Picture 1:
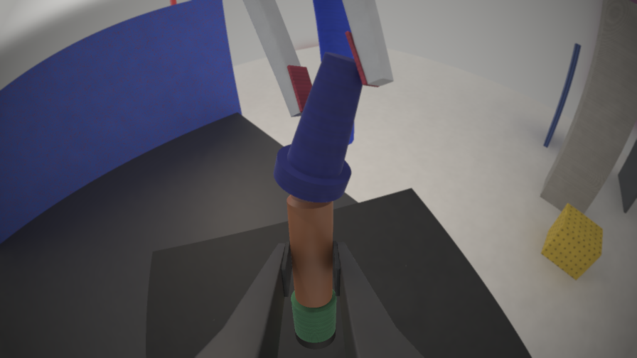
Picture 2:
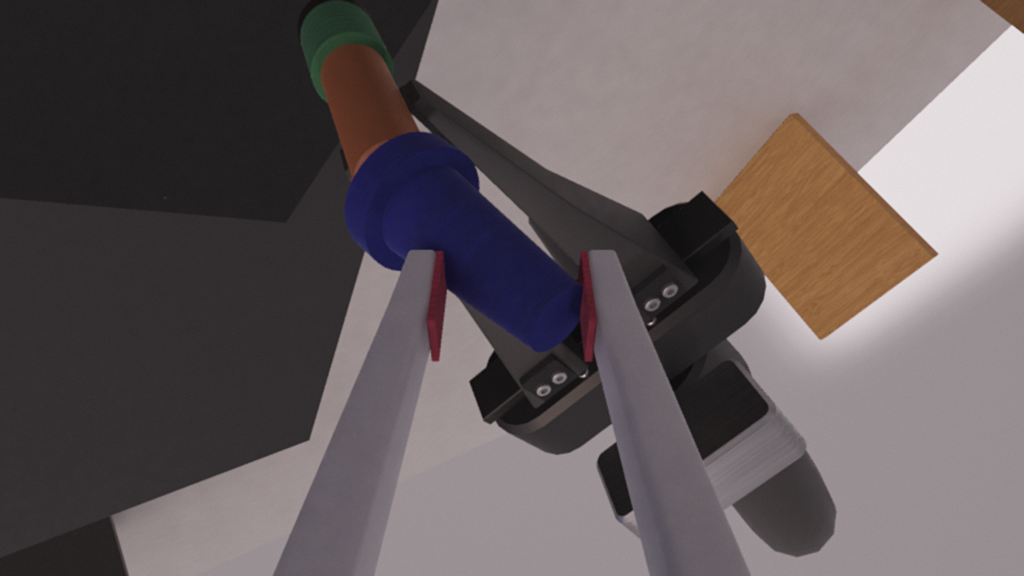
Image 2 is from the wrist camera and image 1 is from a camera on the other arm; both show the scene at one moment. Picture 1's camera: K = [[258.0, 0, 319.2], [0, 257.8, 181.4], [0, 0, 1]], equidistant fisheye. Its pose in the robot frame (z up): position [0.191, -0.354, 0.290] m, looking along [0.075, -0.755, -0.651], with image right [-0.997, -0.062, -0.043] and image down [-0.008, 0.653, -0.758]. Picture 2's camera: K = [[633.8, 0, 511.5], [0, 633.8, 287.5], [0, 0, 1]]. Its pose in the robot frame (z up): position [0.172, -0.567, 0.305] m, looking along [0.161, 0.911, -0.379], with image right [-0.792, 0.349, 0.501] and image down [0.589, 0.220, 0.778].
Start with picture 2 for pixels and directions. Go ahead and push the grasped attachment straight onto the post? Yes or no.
No. Swing the grasped attachment's rear end 20° left and 6° to the near side, pivoting on its leading end. Then guide it straight on.
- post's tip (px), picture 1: [309, 194]
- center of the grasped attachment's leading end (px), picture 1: [309, 178]
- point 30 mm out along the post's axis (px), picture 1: [307, 128]
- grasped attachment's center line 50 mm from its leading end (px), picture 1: [343, 67]
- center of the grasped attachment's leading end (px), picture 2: [404, 194]
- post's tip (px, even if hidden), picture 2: [397, 180]
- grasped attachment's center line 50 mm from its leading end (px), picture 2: [546, 309]
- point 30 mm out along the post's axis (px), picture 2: [428, 253]
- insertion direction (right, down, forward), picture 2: [-0.34, -0.65, 0.68]
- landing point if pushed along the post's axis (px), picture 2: [397, 178]
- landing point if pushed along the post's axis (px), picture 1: [310, 194]
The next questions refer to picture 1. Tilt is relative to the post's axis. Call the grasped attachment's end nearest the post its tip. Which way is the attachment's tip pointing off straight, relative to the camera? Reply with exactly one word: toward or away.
away
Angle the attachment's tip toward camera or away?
toward
